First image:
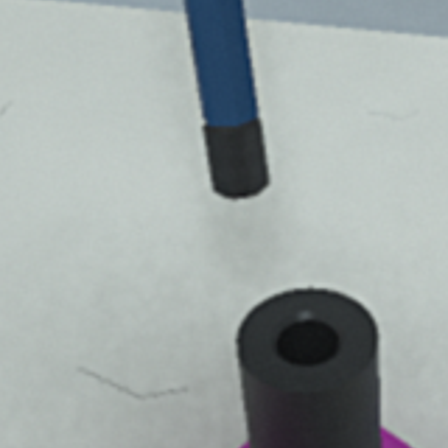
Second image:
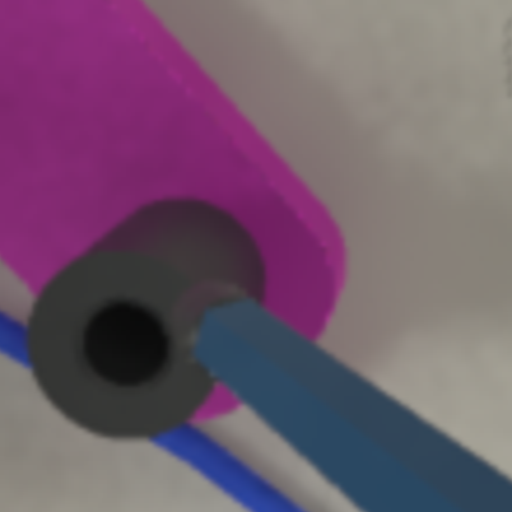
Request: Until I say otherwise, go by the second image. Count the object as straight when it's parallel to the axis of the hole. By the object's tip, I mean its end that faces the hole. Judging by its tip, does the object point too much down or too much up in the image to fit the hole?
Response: down
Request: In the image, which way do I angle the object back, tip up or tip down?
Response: Tip up
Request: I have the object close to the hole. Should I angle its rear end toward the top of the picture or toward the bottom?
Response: Bottom
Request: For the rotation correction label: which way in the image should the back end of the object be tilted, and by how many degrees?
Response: Left, 21°
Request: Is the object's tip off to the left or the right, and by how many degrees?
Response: The left, 21°
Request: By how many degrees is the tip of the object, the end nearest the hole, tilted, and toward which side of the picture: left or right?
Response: 21° to the left
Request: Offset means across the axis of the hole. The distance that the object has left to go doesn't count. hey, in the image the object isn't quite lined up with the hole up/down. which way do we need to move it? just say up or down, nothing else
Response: down
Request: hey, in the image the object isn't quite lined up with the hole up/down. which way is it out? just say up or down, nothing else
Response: up
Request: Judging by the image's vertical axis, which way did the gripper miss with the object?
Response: Up
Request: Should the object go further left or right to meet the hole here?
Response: left
